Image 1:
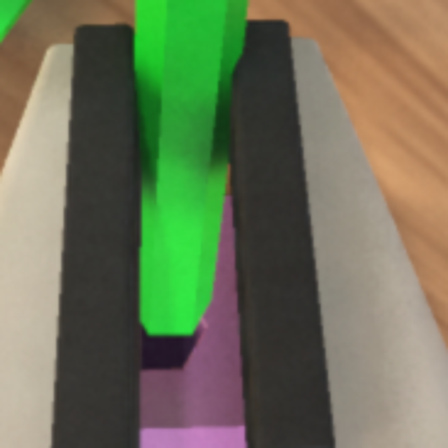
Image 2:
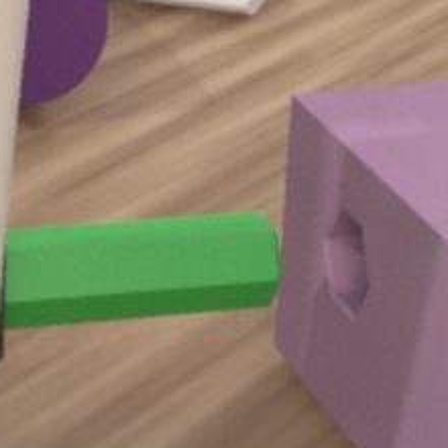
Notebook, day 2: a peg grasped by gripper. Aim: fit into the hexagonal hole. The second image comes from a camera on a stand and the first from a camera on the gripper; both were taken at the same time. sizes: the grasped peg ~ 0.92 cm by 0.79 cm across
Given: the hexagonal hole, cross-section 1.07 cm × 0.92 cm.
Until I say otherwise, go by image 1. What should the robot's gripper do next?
Swing the peg's tail end 3.4° left, pivoting on its tip. Move the peg 1 mm left and 1 mm to the far side. Then slide it straight in.
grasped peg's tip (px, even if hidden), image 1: (169, 302)
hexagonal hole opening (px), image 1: (158, 328)
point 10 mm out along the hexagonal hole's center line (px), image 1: (156, 285)
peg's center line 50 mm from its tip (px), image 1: (191, 12)
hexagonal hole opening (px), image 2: (345, 262)
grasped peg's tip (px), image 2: (270, 258)
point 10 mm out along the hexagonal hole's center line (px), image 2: (247, 273)
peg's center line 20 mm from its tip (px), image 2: (64, 275)
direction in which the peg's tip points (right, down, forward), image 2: [0.96, -0.07, 0.27]
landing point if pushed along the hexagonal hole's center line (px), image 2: (340, 251)
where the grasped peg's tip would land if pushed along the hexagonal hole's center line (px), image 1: (171, 332)
